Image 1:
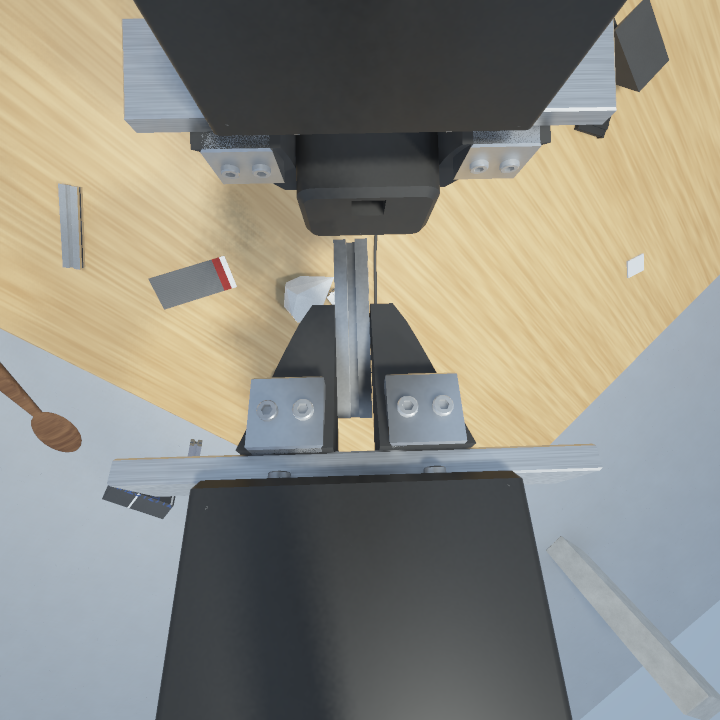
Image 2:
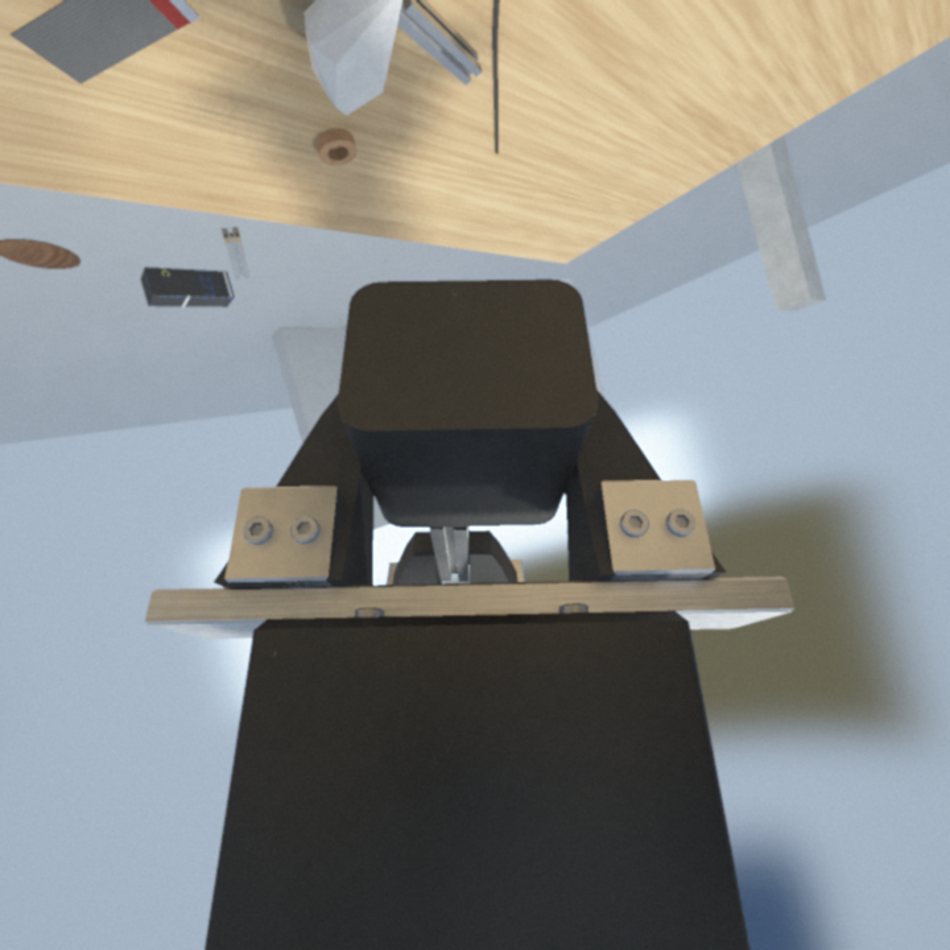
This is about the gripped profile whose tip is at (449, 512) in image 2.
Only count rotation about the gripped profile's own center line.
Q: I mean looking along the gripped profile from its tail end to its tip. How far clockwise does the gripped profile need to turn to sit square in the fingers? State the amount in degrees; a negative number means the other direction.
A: 3.5
